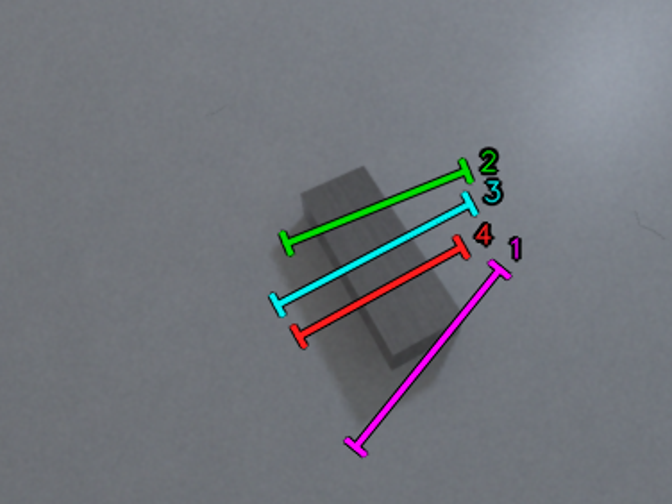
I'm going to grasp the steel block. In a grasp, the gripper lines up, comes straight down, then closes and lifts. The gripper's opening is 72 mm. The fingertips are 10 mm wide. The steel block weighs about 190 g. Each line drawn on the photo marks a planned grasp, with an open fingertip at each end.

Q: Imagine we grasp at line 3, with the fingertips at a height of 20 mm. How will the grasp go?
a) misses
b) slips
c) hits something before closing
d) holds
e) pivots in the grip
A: a
